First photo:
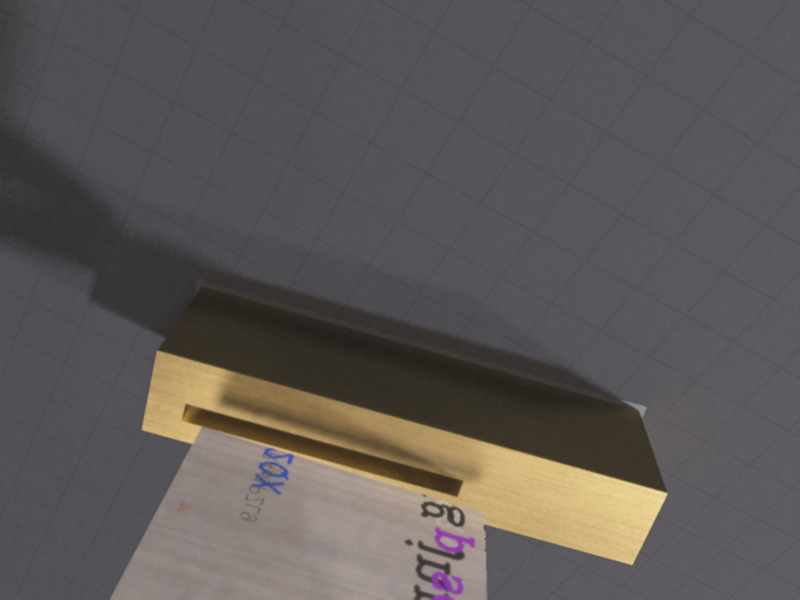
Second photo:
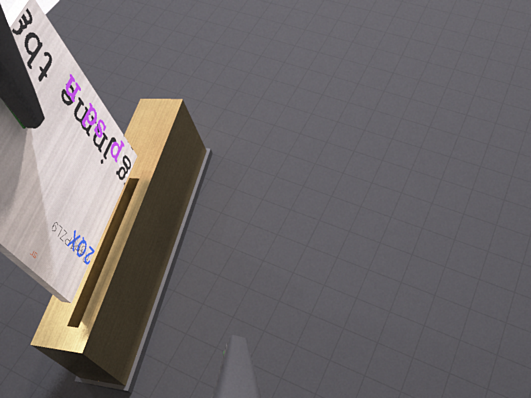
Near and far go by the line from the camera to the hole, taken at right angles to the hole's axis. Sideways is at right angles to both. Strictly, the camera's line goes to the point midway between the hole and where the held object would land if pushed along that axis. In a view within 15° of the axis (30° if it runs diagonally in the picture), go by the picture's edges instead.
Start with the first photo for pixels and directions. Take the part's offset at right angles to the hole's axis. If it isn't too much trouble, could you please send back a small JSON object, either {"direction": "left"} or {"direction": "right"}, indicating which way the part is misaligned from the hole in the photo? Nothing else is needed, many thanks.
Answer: {"direction": "right"}
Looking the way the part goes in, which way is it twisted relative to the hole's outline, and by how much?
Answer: Clockwise, 1.6°
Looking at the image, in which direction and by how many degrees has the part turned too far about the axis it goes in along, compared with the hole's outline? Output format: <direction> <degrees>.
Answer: clockwise 1.6
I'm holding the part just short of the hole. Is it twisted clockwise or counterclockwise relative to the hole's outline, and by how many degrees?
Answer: Clockwise, 1.6 degrees.
